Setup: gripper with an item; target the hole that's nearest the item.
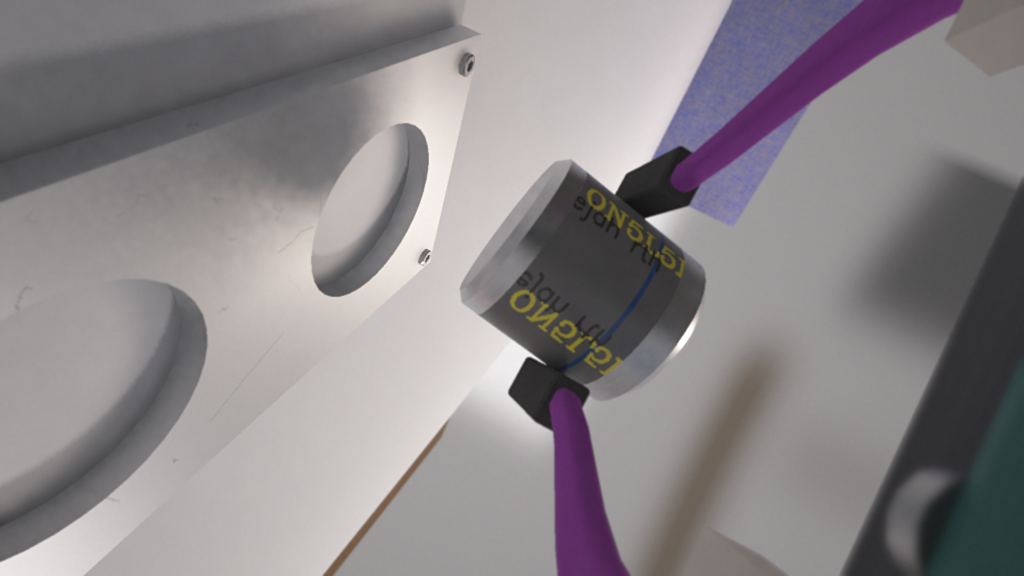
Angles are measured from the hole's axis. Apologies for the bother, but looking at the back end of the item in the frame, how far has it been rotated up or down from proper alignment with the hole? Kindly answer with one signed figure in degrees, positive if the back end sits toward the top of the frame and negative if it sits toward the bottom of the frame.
-9°

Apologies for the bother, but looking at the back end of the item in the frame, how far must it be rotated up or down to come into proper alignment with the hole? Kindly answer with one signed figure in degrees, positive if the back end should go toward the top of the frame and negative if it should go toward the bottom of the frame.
+9°

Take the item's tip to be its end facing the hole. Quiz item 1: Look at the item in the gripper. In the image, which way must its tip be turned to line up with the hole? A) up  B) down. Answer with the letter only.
B

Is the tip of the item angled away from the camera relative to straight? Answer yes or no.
no

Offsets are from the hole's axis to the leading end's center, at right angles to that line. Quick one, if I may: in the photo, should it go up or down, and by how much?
Down, 11 mm

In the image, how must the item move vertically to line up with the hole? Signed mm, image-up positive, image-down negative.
-11 mm

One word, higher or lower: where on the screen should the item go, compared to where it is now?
lower

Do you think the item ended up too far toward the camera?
No

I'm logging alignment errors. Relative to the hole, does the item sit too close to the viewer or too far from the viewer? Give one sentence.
It sits too far from the viewer.

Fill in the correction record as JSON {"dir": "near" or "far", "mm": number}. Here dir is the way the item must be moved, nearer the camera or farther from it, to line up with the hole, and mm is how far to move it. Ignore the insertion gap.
{"dir": "near", "mm": 3}
